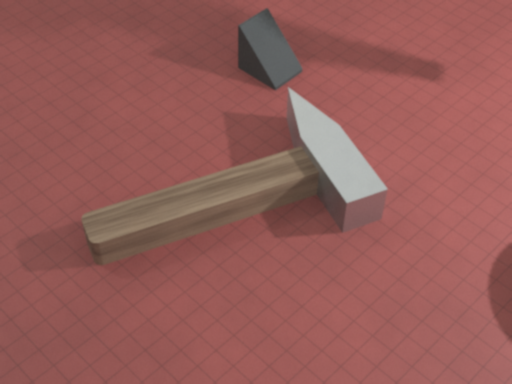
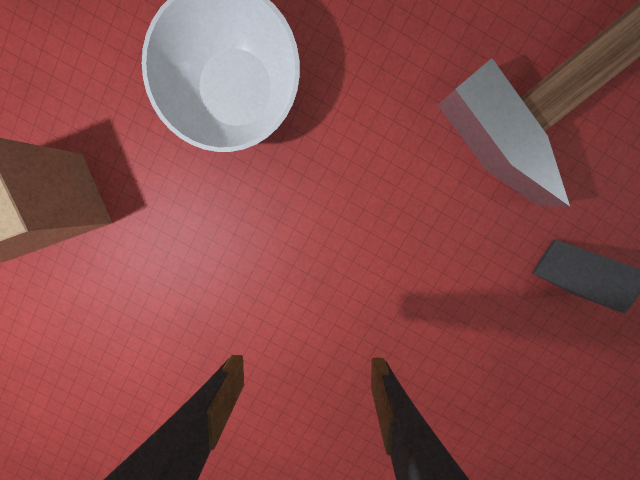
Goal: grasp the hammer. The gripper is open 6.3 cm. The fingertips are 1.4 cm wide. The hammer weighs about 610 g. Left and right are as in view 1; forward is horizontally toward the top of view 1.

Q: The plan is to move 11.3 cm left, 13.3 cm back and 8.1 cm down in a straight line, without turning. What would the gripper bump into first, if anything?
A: The hammer
